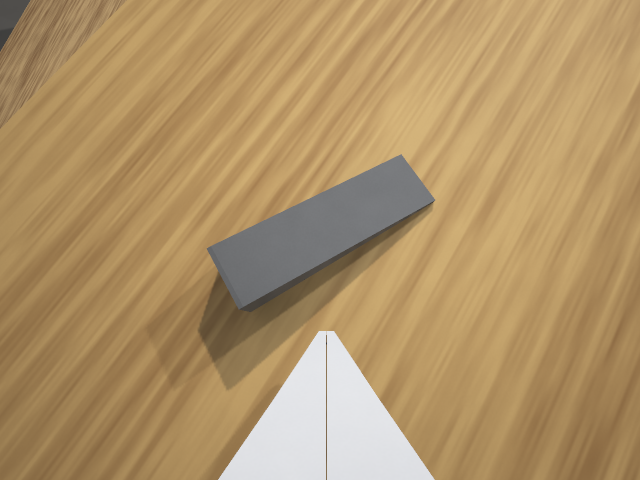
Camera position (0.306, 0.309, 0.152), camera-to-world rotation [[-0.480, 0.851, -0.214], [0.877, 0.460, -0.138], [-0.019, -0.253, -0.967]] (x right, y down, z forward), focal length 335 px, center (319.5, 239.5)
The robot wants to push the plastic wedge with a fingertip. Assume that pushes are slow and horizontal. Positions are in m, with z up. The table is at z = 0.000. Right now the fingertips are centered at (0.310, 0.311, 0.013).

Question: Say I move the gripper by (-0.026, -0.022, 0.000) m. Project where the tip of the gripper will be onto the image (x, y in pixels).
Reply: (310, 254)

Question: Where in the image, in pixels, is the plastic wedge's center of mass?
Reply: (305, 239)

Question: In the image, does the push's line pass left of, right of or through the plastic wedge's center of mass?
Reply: Through it

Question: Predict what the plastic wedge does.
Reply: It slides along with almost no turn.

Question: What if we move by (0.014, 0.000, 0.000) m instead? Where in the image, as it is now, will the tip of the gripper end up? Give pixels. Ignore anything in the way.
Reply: (309, 369)
